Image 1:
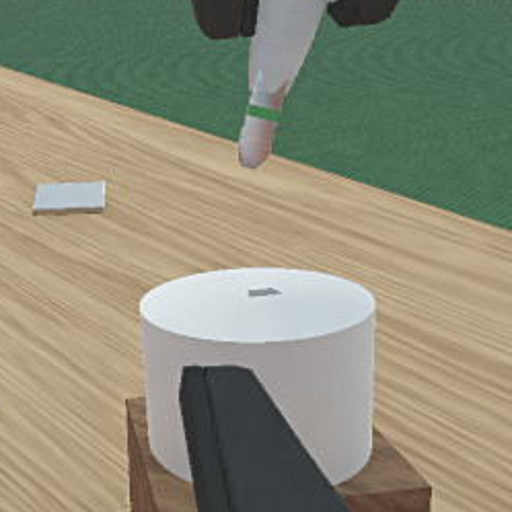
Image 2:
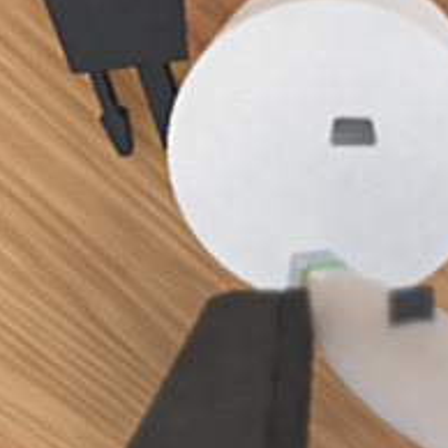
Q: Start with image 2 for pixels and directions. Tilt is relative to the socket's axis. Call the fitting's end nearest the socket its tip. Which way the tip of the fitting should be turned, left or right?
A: It should be turned to the right.
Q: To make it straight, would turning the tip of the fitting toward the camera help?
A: Yes
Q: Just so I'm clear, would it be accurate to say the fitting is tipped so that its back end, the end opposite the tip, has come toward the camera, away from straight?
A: Yes
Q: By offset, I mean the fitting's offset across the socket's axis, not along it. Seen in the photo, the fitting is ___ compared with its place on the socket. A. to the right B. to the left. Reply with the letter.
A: B
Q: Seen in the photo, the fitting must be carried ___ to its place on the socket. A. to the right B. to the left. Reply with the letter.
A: A
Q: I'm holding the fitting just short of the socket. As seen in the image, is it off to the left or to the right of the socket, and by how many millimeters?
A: To the left, 2.7 mm
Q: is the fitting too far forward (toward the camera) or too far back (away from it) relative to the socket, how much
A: too far back, 7.0 mm
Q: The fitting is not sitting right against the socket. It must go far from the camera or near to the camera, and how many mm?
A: Near to the camera, by 7.0 mm.
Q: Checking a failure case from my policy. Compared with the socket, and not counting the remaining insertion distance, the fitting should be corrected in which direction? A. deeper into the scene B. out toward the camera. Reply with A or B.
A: B
